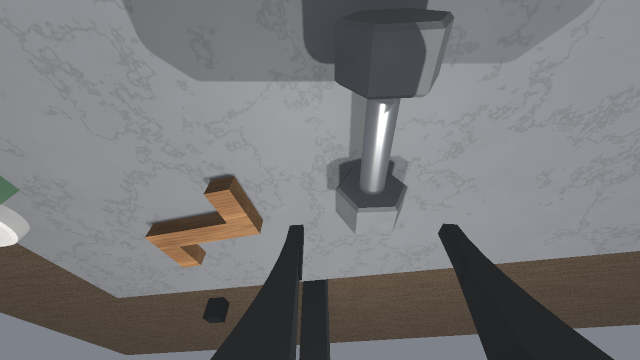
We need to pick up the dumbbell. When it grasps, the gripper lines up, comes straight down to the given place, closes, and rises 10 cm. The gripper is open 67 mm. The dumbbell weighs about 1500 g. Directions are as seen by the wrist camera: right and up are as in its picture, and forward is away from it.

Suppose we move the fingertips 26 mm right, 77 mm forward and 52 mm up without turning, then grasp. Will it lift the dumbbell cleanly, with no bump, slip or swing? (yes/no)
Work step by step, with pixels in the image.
Open fingertips: (342, 145) and (423, 145)
Their height above the table: 37 mm
Way in: clear.
The fingers overlap it by 6 mm from their tips.
They meet a corner or a slope.
That's too steep for friction to hold.
Answer: no

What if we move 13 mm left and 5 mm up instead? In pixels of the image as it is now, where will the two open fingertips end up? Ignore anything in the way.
(276, 219) and (412, 218)

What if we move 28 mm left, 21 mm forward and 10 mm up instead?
(258, 203) and (373, 203)
